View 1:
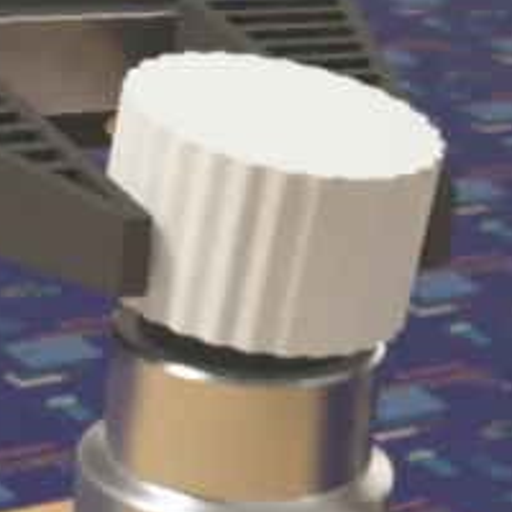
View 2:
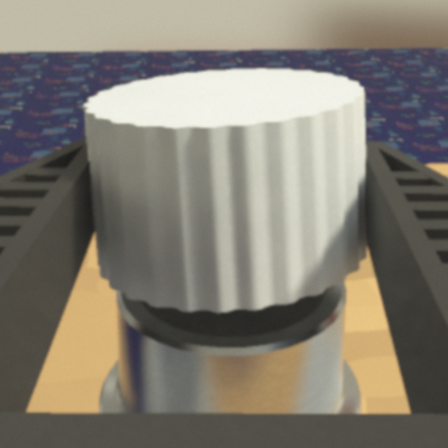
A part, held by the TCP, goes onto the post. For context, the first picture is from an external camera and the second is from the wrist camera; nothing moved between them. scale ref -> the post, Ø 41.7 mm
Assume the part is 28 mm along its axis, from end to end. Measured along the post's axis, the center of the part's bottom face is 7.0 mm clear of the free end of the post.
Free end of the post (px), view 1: (249, 328)
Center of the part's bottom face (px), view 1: (250, 286)
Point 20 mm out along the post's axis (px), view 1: (260, 206)
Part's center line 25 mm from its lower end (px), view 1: (281, 134)
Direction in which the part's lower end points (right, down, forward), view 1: [-0.25, 0.87, 0.42]
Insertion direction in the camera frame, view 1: [-0.15, 0.91, 0.40]
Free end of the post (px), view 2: (232, 282)
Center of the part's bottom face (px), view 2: (233, 248)
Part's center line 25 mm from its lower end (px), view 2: (226, 112)
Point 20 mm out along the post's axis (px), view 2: (233, 180)
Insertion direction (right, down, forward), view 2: [-0.02, 0.97, 0.25]
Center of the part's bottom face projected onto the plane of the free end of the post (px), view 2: (233, 283)
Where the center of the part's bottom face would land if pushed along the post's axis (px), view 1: (246, 328)
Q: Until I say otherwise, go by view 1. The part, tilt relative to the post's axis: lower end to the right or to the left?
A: Left
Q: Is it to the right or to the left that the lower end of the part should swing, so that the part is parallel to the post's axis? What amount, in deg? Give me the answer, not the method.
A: Right, 5.7°
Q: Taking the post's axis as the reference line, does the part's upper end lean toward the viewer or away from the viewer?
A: Toward
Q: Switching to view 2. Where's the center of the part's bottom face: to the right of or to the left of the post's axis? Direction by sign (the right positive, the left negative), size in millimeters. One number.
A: +0.2
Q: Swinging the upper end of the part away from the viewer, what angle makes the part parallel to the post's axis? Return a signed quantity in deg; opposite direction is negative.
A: -5.0
